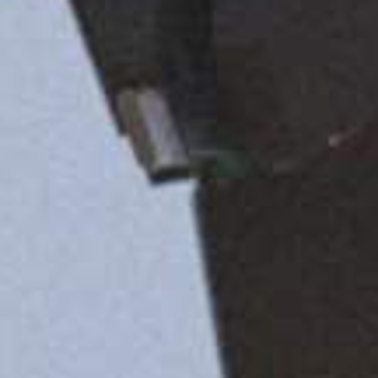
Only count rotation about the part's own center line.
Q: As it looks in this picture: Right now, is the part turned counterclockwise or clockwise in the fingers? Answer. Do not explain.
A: counterclockwise
